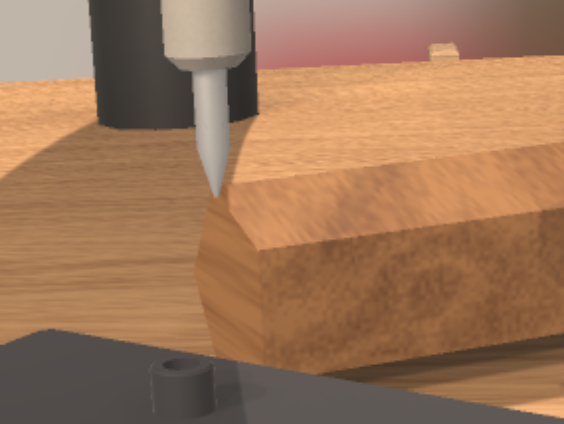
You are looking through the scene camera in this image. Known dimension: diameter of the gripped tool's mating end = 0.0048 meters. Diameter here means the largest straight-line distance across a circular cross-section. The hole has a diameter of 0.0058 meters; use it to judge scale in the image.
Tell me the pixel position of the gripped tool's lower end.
x=216, y=196
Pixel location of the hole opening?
x=181, y=364
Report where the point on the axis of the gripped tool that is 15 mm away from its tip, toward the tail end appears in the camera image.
x=210, y=92
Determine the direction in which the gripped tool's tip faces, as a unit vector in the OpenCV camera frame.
[0.07, 0.96, 0.26]
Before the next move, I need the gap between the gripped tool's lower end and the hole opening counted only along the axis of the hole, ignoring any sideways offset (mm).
24.5
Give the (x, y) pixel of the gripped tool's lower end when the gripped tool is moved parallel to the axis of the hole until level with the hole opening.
x=225, y=358
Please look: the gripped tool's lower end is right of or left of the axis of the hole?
right
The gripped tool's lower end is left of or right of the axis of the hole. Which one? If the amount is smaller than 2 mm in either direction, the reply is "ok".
right
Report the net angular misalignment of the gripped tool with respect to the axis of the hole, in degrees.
0
